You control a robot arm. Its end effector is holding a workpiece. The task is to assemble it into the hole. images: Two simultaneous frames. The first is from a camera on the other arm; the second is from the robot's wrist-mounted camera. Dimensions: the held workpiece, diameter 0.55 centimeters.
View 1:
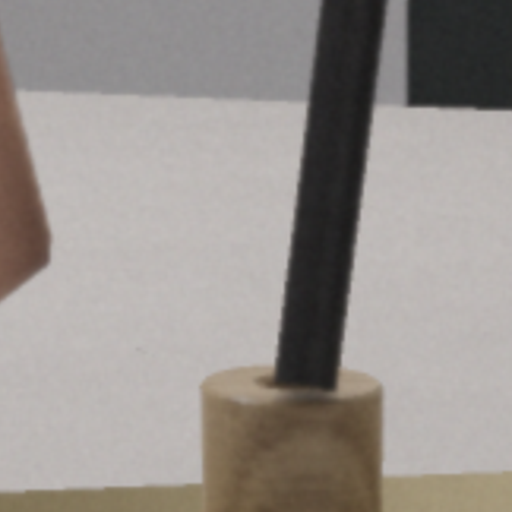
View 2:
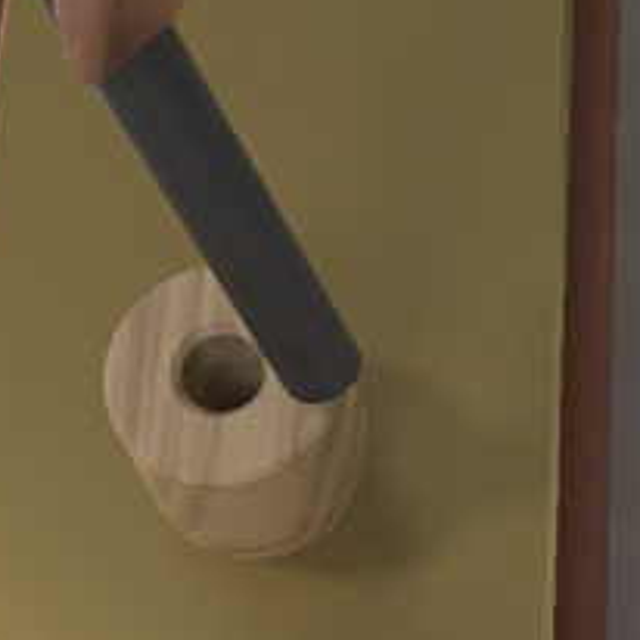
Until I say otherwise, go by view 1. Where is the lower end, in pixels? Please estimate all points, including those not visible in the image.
[304, 387]
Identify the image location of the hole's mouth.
[292, 381]
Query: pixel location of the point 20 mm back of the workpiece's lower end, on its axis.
[336, 141]
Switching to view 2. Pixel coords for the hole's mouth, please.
[221, 369]
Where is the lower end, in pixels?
[321, 368]
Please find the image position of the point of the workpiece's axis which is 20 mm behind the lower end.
[208, 179]
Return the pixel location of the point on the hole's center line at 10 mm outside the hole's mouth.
[193, 304]
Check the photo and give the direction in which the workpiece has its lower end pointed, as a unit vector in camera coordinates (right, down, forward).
[0.41, 0.59, 0.69]
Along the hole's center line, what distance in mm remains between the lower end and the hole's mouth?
0.9 mm
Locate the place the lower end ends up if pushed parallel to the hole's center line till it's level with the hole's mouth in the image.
[323, 374]
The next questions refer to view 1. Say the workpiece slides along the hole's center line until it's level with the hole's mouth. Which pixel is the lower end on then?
[304, 398]
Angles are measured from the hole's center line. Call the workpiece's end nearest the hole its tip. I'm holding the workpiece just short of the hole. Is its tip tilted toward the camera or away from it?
Toward the camera.
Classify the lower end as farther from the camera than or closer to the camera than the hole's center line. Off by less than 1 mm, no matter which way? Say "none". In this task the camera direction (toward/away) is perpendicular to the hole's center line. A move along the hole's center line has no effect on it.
closer
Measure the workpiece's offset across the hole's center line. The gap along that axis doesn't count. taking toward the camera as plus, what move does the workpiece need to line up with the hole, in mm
-6.7 mm
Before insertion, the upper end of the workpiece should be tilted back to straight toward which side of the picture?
Left
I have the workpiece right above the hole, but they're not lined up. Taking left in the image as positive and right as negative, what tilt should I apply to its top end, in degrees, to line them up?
8°
